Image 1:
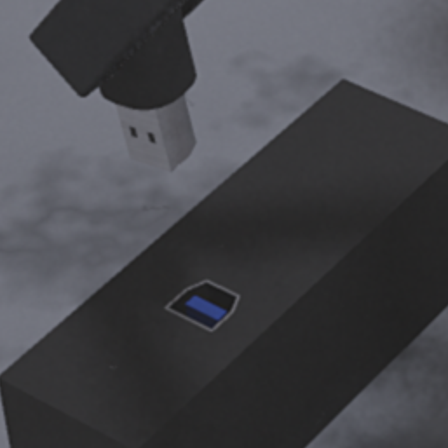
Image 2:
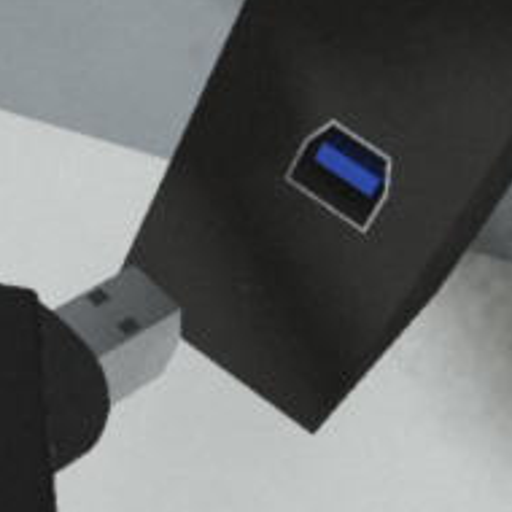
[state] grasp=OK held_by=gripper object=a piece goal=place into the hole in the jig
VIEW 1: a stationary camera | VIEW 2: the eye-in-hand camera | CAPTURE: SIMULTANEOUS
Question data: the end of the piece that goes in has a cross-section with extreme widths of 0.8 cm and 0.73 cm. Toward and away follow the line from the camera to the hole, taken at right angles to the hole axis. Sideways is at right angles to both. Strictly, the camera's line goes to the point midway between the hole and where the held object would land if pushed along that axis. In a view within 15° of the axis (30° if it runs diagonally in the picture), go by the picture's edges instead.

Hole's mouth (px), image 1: [205, 303]
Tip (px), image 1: [166, 153]
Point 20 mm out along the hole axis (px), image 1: [195, 206]
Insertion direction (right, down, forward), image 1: [0.02, 0.75, 0.67]
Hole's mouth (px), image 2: [342, 172]
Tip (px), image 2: [144, 314]
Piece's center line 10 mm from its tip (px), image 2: [64, 362]
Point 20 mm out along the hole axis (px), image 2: [239, 270]
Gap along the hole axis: 30 mm
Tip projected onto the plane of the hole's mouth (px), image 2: [308, 165]
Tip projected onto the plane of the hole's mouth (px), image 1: [183, 301]
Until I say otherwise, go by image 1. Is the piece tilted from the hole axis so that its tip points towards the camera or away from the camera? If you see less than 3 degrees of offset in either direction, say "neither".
Towards
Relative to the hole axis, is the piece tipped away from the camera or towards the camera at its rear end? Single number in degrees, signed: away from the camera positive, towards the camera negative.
+6
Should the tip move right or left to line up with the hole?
Right
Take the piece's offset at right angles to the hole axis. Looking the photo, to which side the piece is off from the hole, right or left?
Left
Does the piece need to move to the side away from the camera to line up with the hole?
No
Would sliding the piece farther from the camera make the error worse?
Yes
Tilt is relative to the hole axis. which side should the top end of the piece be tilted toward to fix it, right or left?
right
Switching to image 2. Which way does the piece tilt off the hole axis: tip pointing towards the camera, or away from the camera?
Towards
